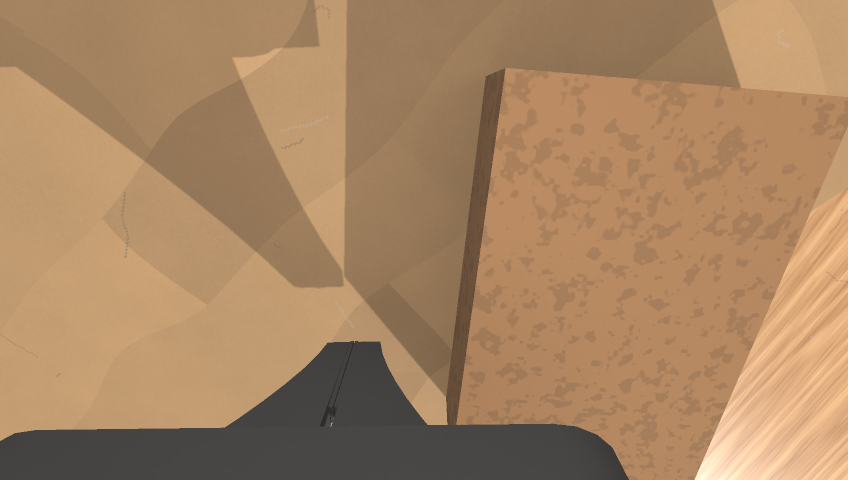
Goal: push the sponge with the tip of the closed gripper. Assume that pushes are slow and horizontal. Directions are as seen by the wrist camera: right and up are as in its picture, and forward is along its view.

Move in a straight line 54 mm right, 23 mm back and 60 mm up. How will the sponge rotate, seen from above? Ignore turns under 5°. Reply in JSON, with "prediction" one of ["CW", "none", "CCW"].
{"prediction": "CW"}
